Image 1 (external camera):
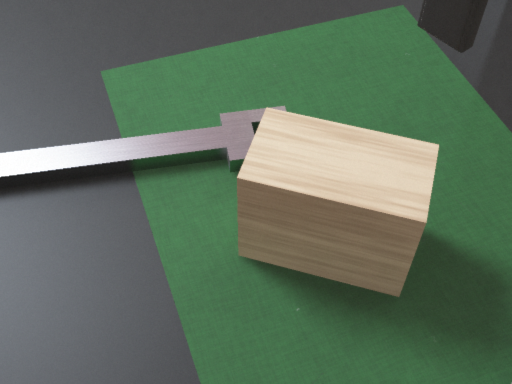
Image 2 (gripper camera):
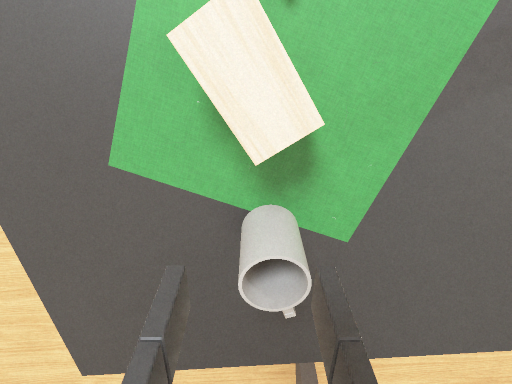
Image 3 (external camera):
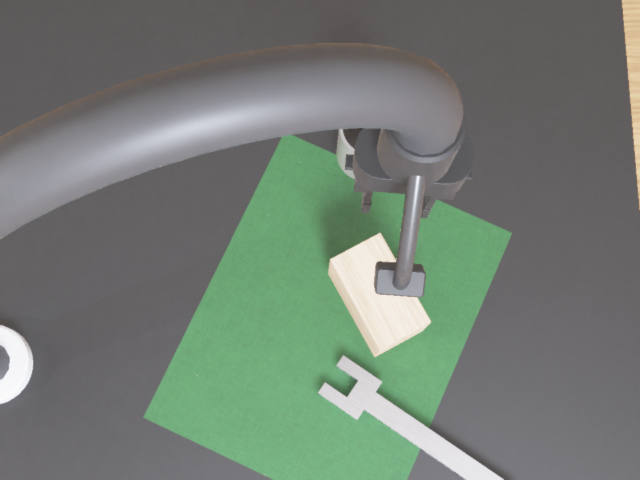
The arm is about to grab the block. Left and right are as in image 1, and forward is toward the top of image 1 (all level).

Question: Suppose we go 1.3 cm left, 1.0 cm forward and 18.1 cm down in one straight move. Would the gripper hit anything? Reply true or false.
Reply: true
